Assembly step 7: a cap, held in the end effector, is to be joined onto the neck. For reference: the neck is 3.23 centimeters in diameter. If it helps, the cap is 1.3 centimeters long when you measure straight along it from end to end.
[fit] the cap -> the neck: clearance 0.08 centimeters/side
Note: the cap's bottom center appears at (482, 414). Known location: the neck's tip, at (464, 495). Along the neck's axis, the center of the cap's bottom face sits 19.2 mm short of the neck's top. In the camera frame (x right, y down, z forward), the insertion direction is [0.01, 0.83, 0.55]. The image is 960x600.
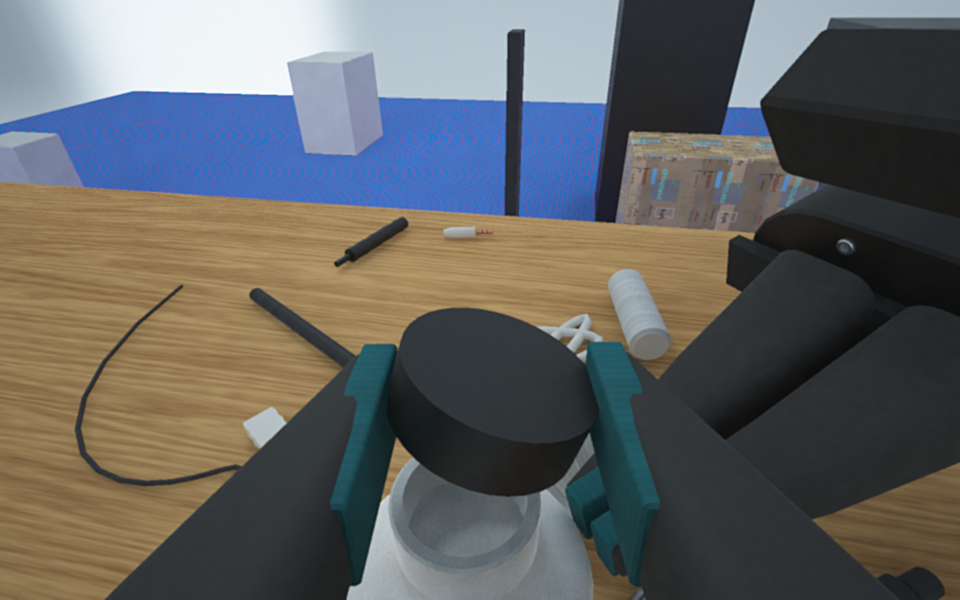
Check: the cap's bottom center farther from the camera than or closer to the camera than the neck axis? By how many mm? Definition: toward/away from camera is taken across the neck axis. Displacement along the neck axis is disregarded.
Farther, 4.6 mm

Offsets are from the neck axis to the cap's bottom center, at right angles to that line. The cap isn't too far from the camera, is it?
Yes, it is.

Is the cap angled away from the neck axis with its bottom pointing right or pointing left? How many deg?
Left, 17.5 deg

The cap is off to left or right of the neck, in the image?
Right

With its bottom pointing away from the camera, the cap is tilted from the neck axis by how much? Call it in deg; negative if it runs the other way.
-4.6

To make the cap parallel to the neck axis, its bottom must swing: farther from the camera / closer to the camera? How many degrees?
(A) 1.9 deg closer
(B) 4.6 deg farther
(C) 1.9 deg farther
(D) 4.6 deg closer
B
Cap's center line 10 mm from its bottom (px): (497, 375)
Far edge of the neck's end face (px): (464, 437)
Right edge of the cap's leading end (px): (572, 432)
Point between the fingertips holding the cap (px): (492, 375)
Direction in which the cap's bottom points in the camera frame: [-0.29, 0.84, 0.46]
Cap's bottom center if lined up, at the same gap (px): (461, 433)
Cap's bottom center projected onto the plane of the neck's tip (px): (483, 475)
